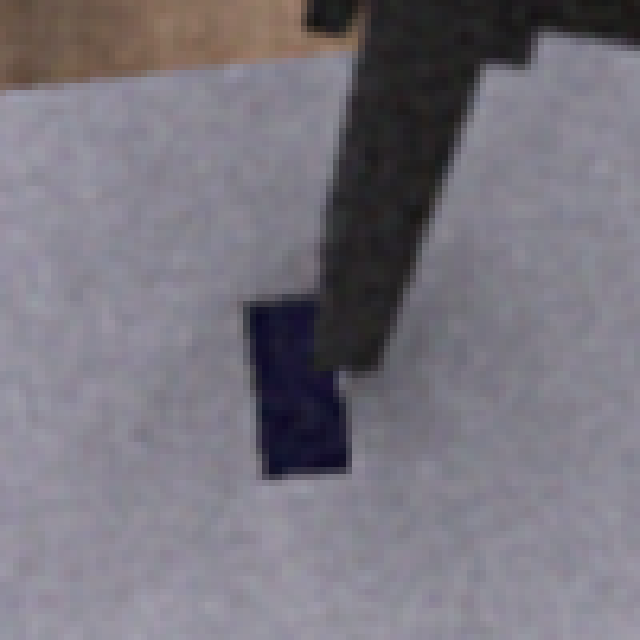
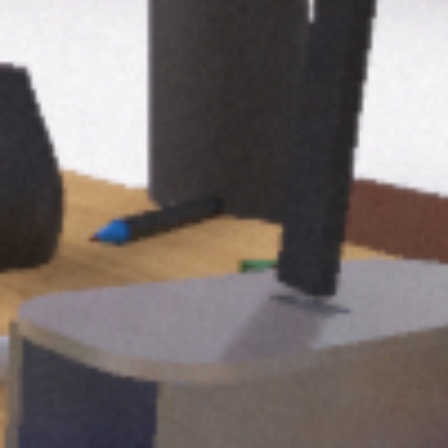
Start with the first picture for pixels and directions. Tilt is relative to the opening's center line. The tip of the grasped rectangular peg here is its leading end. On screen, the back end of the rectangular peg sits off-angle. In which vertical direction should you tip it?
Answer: Up
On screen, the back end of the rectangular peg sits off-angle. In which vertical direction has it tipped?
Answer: Down
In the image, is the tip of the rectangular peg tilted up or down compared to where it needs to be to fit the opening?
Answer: up
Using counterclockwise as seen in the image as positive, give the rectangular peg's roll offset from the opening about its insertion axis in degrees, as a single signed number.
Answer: -11
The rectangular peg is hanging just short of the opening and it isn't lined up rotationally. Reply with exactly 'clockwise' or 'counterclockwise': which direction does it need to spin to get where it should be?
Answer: counterclockwise
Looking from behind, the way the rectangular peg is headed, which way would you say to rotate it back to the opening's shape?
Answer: Counterclockwise.
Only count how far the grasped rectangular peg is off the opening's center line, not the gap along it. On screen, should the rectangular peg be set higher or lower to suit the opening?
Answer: lower
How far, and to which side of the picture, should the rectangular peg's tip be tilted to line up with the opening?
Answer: 3° to the right
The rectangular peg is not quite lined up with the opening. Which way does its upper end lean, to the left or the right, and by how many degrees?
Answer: To the right, 3°
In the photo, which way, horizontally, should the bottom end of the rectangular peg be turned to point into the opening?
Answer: Right
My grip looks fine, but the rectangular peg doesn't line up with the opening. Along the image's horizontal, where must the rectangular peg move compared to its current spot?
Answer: To the left of it.
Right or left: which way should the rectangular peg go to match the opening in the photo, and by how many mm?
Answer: Left, 3 mm
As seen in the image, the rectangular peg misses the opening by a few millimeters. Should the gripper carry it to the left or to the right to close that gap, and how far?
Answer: To the left, 3 mm
